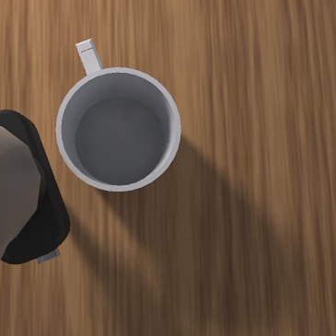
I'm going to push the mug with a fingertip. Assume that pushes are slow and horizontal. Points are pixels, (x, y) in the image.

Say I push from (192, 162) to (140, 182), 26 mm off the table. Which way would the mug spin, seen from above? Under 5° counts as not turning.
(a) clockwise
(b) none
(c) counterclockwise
a
